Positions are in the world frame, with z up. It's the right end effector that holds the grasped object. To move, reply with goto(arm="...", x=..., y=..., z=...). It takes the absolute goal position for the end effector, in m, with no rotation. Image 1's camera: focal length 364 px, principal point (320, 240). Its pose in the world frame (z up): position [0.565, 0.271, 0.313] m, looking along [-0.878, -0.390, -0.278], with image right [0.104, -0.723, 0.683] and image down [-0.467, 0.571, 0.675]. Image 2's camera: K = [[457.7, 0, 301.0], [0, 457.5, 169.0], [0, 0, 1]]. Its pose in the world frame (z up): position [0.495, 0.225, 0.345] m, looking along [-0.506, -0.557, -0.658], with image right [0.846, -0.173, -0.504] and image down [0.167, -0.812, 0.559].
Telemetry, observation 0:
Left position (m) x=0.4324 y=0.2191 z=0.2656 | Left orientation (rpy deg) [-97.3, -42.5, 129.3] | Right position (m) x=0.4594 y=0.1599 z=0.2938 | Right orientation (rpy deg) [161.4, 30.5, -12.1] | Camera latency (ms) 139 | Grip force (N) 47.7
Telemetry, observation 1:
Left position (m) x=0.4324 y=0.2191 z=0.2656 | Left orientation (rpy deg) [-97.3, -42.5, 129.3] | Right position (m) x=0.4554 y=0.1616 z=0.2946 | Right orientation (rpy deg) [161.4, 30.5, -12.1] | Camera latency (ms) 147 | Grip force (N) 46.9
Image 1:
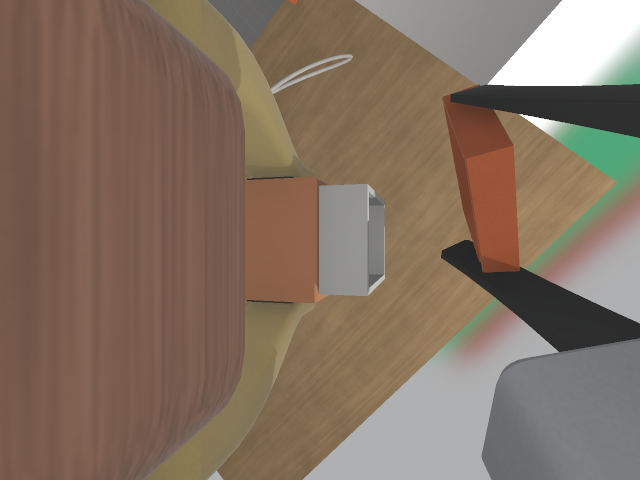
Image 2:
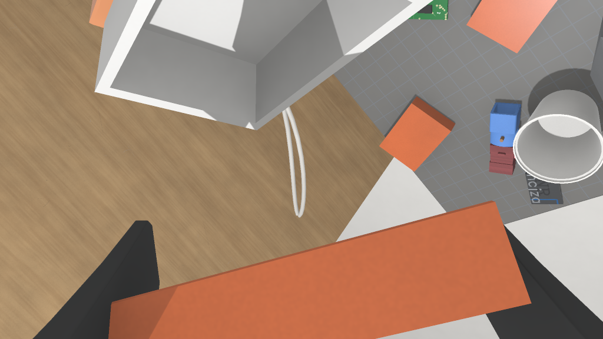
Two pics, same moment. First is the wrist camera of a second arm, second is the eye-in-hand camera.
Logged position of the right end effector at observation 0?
x=0.4594 y=0.1599 z=0.2938
